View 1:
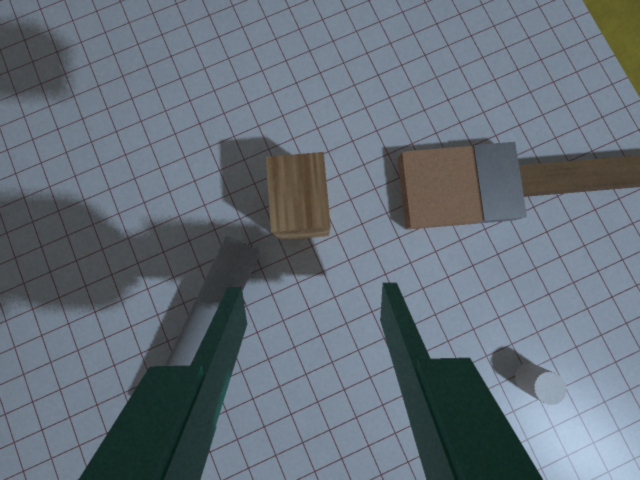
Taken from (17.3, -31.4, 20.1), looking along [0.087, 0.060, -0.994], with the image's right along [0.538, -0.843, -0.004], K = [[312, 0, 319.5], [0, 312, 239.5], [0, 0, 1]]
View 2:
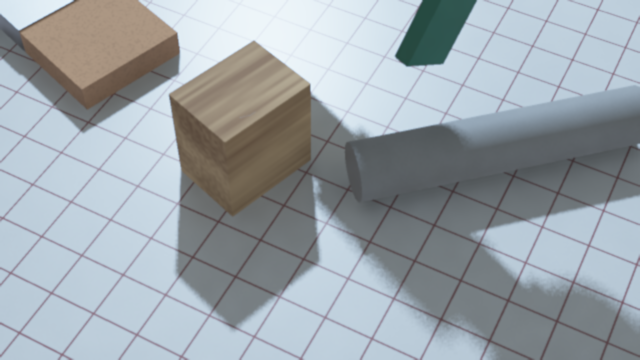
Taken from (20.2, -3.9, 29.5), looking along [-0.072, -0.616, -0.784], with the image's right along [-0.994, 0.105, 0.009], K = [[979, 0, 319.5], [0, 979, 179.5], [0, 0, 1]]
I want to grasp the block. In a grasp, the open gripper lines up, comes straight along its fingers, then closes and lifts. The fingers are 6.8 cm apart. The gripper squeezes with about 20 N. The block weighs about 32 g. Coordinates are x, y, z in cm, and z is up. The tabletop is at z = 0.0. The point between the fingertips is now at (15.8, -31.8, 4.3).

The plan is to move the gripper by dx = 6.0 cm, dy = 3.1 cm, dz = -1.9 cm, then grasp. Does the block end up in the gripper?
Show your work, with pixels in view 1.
Open fingertips: (266, 184) and (383, 181)
Their height above the table: 2.4 cm
Way in: clear.
The fingers overlap it by 2.8 cm from their tips.
Width at the pads: 3.0 cm
Once gripped, the pads press on it head-on.
Weight: about 32 g
Center of mass: (300, 200)
The pads can hold that.
Answer: Yes
